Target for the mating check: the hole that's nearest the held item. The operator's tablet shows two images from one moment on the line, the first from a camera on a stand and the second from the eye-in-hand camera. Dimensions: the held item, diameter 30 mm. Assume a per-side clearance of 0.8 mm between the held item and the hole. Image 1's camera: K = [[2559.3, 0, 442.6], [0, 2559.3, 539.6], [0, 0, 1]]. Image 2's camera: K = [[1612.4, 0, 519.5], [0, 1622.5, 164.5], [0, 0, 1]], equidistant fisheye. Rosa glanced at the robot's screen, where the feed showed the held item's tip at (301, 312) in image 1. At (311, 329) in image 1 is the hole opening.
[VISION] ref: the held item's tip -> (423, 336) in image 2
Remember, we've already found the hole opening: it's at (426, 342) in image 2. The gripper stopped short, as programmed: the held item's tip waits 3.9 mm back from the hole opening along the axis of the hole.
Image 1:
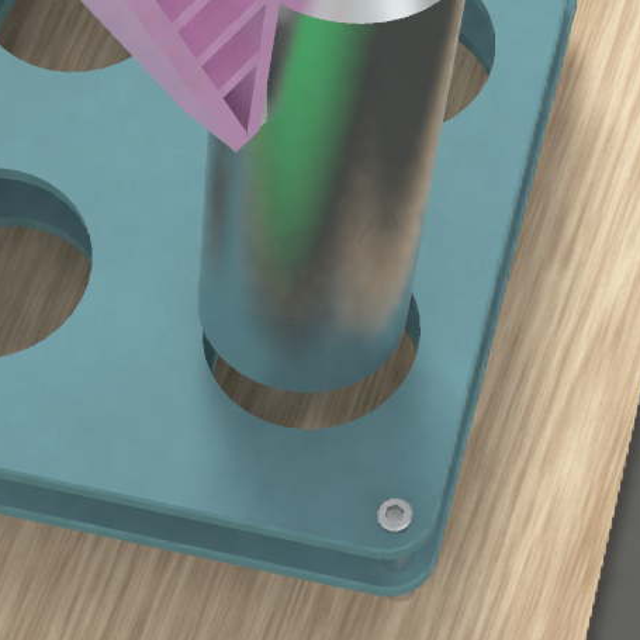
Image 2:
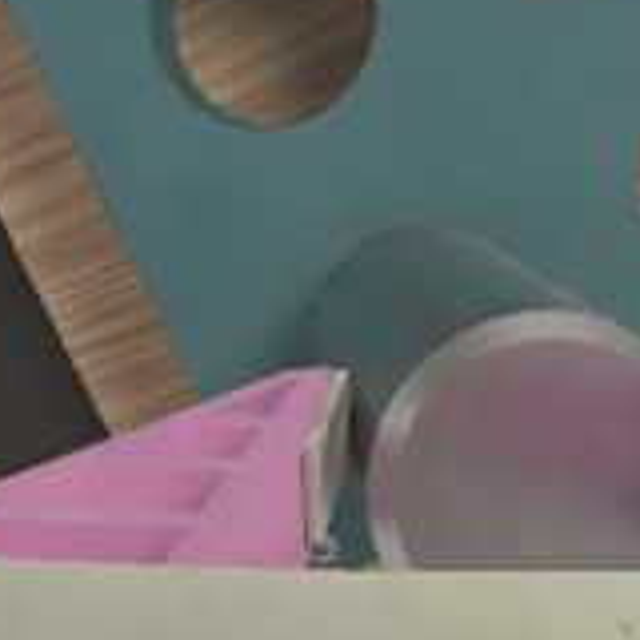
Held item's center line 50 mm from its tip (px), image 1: (329, 84)
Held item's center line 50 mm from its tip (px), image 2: (486, 416)
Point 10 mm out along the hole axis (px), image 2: (421, 354)
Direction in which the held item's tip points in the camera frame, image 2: [-0.19, -0.06, 0.98]
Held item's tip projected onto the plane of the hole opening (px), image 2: (425, 332)
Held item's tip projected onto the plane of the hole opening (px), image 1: (303, 324)
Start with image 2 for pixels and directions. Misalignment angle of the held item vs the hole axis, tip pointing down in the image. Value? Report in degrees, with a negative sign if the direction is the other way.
0
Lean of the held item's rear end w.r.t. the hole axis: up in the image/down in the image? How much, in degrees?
0°
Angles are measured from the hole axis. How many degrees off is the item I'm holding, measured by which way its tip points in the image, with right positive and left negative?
-11°
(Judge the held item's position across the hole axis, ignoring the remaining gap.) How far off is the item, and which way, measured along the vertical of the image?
1 mm toward the top
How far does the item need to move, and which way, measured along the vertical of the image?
1 mm toward the bottom
